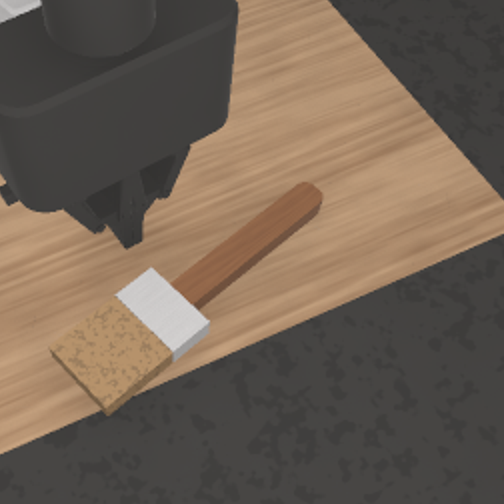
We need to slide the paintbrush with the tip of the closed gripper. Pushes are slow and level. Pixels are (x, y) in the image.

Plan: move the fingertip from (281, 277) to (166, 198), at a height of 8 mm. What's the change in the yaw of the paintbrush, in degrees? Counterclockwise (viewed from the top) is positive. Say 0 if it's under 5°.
44
